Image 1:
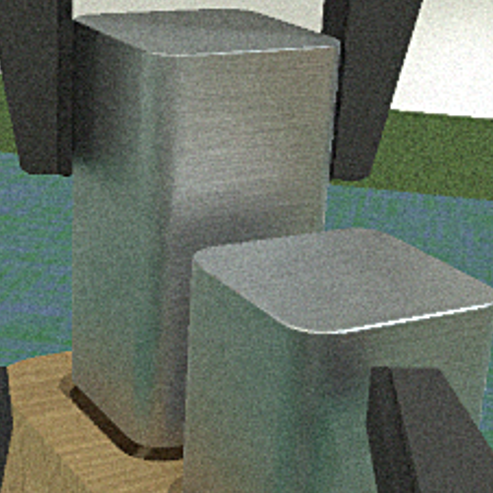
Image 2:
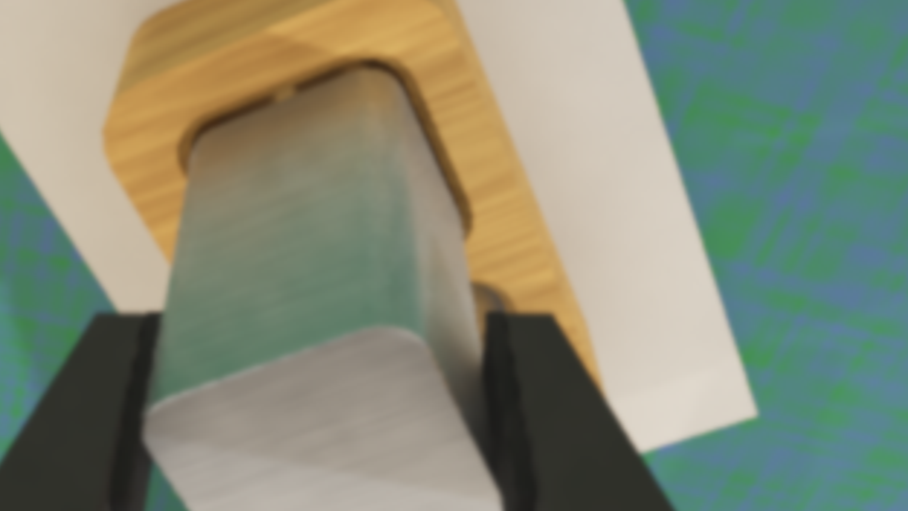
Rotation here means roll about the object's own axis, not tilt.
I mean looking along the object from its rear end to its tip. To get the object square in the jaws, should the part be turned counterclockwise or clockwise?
clockwise

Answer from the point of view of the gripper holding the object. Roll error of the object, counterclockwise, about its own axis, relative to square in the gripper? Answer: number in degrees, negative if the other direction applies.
24

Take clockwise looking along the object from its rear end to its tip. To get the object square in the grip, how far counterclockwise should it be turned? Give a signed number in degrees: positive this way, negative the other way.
-24

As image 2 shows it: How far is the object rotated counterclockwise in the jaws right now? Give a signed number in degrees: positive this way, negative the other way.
24
